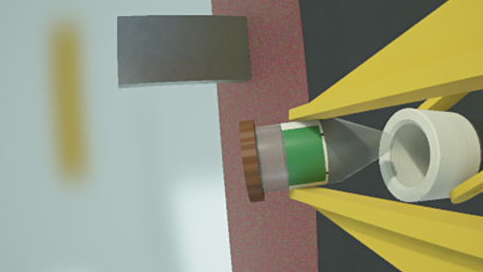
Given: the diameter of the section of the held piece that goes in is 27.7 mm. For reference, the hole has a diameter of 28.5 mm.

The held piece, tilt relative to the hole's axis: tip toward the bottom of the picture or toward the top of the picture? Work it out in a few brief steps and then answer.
Tip at (390, 141)
50 mm back along its center line: (277, 157)
If it were straight, that would be at (284, 140)
The difference has a component of 17.6 px toward the bottom of the picture
At about 2.52 px/mm, that's 17.6 / 2.52 = 7.0 mm
Its back end leans asin(7.0 / 50) = 8° that way, so its tip points toward the top of the picture
Answer: up
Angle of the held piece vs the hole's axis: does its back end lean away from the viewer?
yes
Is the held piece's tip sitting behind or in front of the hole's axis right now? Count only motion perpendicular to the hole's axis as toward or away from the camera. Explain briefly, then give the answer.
Tip at (390, 141), hole at (405, 155)
Gap along the axis ≈ 7.9 mm
Pushed straight in, it lands at (403, 141)
Its miss has a component of 1.9 px away from the viewer
Scale that way ≈ 1.43 px/mm
Offset = 1.9 / 1.43 = 1.3 mm
Answer: behind
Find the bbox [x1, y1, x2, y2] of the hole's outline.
[386, 123, 427, 187]
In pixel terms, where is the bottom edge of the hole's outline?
(405, 187)
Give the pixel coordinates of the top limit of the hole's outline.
(405, 123)
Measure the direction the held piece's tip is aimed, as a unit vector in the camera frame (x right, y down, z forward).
[0.99, -0.14, -0.07]
